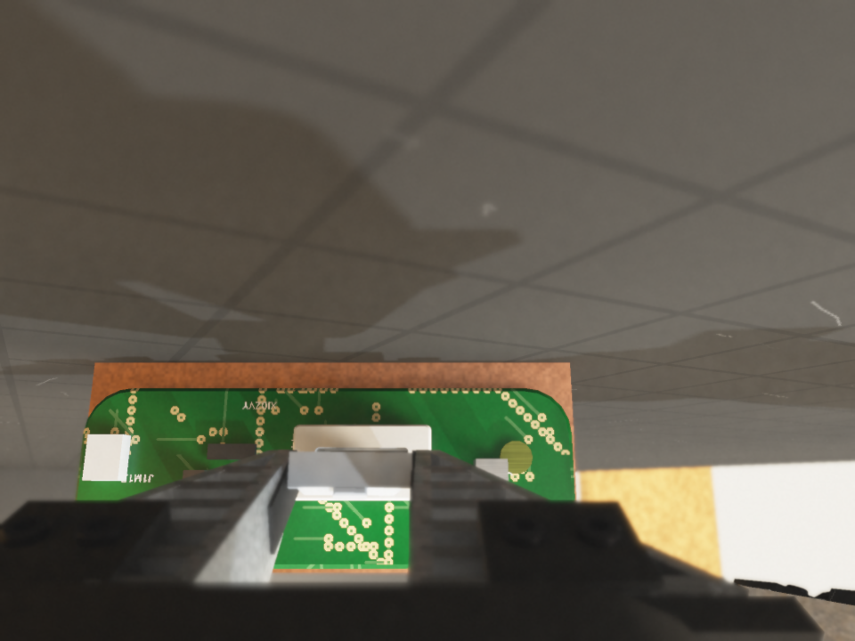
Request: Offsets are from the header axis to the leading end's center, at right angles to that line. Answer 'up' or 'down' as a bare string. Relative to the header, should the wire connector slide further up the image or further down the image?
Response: up
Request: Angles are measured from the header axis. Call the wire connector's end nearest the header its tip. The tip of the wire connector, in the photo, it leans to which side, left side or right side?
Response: left
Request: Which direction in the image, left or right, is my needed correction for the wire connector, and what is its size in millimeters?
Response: Right, 2.0 mm
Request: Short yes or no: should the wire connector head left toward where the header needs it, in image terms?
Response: No
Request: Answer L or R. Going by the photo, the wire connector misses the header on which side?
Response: L
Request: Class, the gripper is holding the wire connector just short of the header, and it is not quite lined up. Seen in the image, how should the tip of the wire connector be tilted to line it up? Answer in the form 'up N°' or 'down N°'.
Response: up 3°
